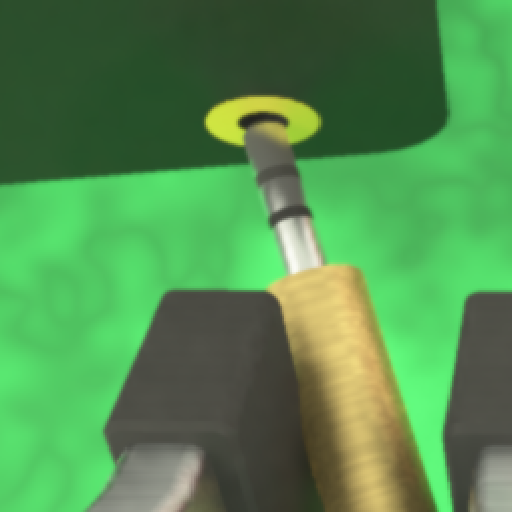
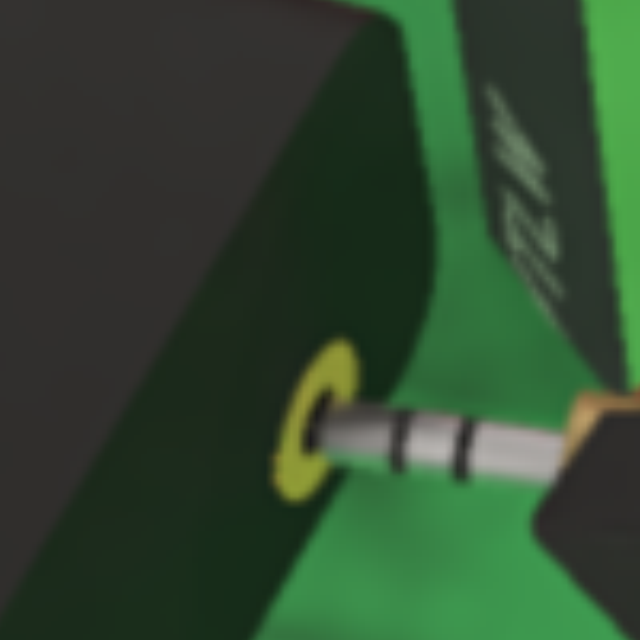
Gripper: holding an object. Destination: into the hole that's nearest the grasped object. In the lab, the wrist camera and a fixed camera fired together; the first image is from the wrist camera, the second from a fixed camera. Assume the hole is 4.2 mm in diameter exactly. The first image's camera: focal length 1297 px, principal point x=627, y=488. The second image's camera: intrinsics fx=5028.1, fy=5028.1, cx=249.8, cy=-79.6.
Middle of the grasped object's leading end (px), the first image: x=262, y=128
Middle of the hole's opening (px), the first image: x=263, y=122
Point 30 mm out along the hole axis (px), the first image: x=296, y=487
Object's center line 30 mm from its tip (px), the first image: x=371, y=477
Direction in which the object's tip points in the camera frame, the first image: [-0.32, -0.94, 0.13]
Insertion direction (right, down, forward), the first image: [-0.13, -0.98, 0.16]
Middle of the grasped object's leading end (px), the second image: x=322, y=427
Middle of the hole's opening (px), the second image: x=316, y=421
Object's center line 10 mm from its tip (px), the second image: x=501, y=456
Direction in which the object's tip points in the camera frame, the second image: [-0.95, -0.13, 0.27]
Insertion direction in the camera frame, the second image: [-0.88, -0.27, 0.38]
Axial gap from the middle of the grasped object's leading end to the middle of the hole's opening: 0.4 mm
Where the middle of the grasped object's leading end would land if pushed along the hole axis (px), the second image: x=316, y=425
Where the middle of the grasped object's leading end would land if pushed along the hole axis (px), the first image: x=262, y=123
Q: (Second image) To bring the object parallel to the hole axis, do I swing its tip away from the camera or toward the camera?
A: Away
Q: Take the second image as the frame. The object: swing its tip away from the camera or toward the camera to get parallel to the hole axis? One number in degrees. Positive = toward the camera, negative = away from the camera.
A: -6
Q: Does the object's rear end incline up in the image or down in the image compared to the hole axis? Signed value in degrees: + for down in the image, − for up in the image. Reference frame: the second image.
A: -10
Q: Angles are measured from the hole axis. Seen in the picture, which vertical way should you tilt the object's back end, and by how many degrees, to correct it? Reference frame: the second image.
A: Down, 10°
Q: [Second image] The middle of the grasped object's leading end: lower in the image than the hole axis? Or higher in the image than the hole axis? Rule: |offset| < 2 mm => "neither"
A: neither
